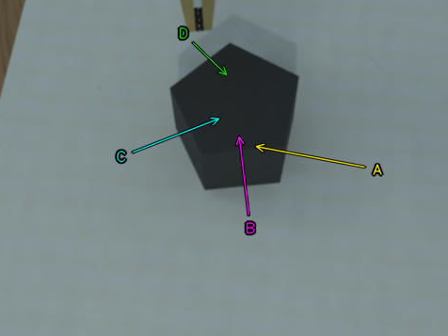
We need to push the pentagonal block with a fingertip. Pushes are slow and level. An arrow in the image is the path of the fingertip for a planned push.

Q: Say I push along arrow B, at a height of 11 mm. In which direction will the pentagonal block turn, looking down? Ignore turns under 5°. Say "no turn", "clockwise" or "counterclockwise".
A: no turn
